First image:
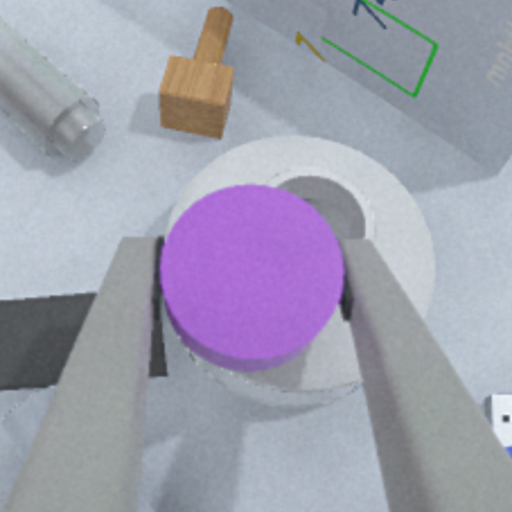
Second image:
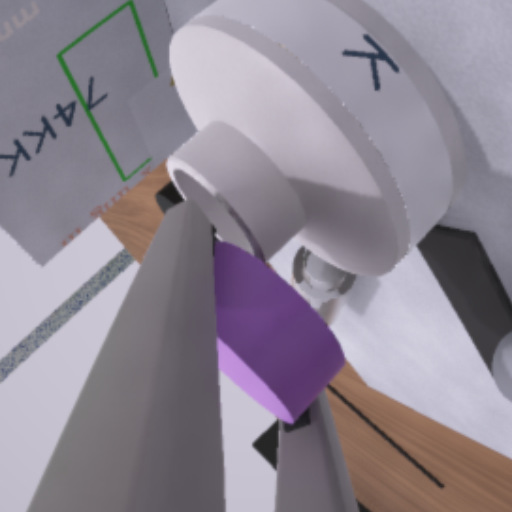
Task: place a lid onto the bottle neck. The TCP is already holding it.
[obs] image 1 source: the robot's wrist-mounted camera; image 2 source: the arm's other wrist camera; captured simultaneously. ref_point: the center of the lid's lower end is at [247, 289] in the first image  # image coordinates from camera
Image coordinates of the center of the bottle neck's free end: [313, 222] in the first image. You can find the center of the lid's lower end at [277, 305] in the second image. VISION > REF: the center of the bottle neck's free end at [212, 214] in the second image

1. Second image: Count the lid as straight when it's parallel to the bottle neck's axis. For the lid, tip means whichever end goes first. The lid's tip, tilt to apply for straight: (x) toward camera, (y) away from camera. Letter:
x
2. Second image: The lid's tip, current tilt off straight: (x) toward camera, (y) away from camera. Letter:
y
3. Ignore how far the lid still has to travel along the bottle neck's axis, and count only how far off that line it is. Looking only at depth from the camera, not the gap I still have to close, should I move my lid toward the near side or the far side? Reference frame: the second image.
Toward the far side.
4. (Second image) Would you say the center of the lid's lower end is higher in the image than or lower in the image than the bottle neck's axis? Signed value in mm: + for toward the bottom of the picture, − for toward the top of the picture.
18.6
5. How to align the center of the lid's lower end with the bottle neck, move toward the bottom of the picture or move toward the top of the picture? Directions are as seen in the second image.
up
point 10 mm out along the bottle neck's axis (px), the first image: [321, 198]
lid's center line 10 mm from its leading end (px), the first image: [251, 272]
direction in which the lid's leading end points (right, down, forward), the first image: [-0.04, 0.42, 0.91]
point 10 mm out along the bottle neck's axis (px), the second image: [169, 252]
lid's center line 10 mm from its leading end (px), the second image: [235, 350]
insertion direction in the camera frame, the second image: [0.72, -0.65, 0.24]
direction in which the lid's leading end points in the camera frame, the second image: [0.68, -0.67, 0.30]
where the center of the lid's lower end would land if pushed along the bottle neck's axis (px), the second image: [293, 290]
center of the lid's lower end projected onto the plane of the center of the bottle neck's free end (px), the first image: [246, 296]
